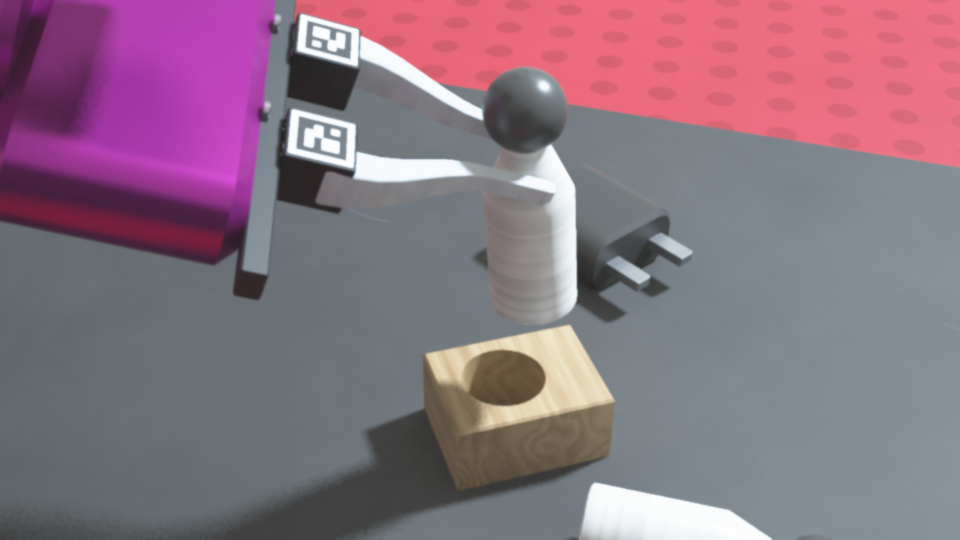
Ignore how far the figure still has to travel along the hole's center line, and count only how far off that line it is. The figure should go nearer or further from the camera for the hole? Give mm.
Nearer, 1 mm.
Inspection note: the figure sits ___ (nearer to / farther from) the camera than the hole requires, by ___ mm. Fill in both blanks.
Farther from, 1 mm
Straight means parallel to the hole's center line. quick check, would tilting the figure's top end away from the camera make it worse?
no
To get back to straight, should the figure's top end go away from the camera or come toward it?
Away
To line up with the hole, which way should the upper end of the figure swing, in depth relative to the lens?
Away from the lens
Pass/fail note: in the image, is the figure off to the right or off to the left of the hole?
Off to the right
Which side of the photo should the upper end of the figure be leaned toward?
The right.
